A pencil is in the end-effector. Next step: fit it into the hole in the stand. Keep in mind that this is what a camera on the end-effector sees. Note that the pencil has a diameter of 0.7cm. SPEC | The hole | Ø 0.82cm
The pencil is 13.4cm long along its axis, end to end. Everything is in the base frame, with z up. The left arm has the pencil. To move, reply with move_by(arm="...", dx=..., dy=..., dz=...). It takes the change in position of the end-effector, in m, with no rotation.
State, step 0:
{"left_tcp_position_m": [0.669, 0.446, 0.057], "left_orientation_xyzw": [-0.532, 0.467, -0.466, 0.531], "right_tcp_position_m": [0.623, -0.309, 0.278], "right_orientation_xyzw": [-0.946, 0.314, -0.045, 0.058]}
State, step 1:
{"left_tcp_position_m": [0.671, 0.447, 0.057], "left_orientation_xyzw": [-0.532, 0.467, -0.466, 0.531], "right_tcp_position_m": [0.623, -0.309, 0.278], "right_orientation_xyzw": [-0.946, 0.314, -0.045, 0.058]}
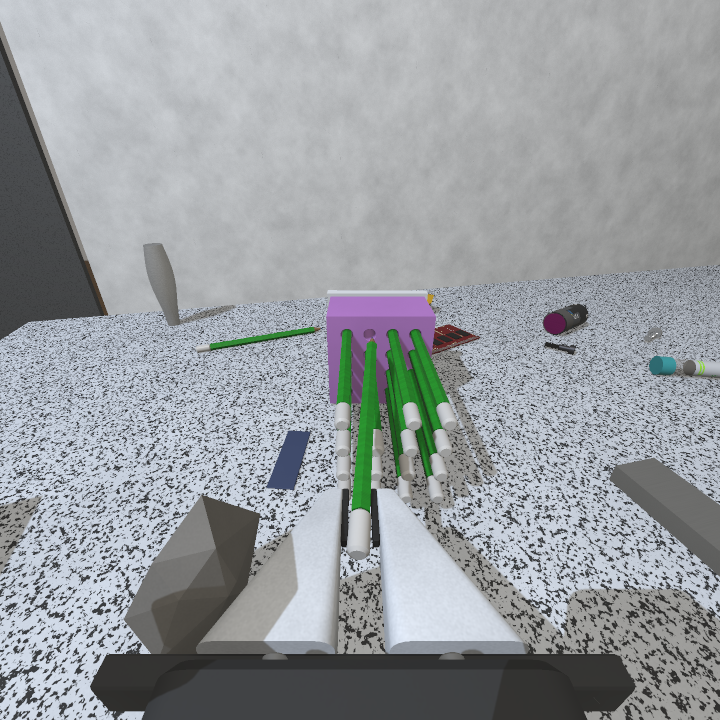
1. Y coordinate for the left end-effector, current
0.447
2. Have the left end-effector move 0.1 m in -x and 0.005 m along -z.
move_by(arm="left", dx=-0.100, dy=0.000, dz=-0.005)
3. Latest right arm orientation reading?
[-0.946, 0.314, -0.045, 0.058]
